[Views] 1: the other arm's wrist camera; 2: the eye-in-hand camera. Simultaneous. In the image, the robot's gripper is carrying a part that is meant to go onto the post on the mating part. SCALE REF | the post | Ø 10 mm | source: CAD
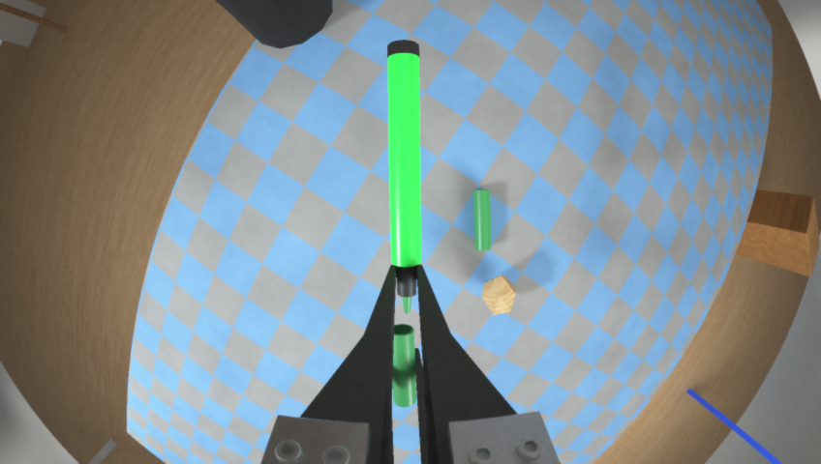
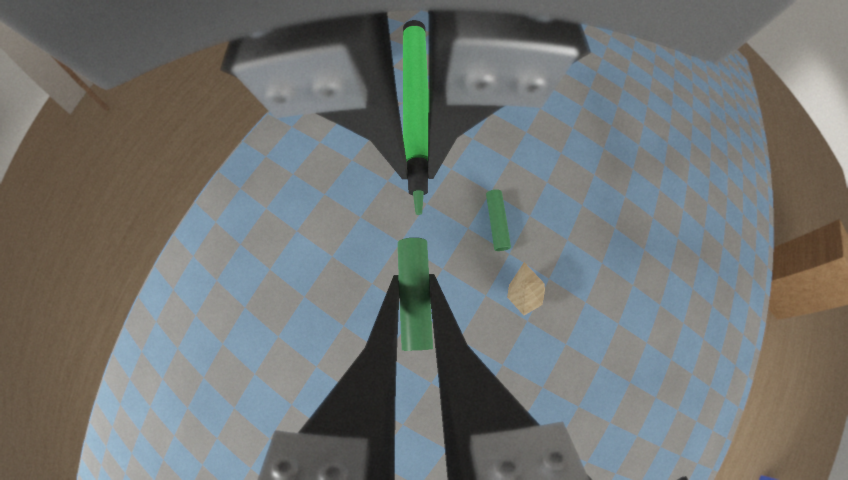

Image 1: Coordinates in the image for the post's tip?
(407, 312)
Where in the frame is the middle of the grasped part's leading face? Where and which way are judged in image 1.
(400, 329)
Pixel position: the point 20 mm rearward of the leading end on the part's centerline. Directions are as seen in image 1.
(402, 361)
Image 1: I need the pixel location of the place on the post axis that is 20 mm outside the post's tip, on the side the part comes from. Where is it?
(407, 345)
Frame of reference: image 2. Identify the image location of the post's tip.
(418, 213)
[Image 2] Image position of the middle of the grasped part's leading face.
(412, 241)
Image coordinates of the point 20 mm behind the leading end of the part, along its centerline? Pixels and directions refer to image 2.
(414, 286)
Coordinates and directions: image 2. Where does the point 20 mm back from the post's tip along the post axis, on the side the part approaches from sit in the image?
(420, 258)
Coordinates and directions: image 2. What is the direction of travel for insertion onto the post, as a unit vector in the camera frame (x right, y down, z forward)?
[-0.03, -0.98, 0.21]
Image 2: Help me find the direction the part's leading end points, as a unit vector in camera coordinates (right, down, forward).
[-0.05, -0.96, 0.29]
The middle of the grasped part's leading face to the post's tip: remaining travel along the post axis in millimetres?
11.9 mm
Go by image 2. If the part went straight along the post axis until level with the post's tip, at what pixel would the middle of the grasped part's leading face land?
(411, 216)
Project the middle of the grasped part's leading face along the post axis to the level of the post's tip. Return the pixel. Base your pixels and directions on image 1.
(400, 309)
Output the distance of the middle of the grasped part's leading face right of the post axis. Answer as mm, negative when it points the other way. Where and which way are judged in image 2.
-3.2
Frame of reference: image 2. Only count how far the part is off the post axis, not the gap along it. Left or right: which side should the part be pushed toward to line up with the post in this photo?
right
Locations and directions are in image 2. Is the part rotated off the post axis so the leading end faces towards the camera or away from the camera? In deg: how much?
4.6 deg away
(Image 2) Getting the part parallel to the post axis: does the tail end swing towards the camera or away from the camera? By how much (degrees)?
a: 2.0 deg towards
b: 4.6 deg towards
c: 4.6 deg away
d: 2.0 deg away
c
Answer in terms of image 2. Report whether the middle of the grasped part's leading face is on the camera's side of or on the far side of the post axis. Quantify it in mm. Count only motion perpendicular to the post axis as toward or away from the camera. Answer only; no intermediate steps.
3.4 mm to the far side
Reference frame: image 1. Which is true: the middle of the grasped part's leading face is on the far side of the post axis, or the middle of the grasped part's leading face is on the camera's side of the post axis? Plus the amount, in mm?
3.3 mm to the far side
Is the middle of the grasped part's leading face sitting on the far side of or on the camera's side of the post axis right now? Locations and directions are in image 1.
far side
